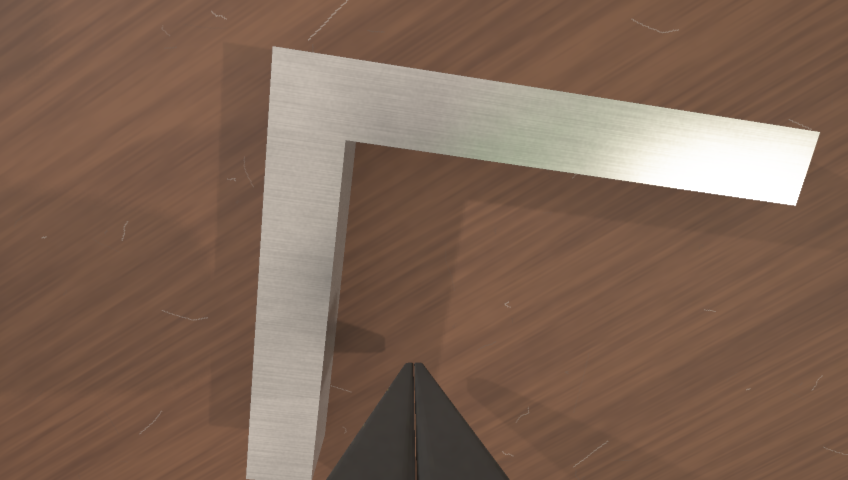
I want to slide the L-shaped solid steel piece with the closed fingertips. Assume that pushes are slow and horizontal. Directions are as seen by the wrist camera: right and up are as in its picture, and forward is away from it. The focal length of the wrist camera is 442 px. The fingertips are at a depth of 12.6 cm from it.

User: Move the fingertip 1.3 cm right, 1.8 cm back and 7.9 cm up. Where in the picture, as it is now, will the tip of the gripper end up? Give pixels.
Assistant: [465, 67]

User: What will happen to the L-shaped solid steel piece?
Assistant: It slides along with almost no turn.
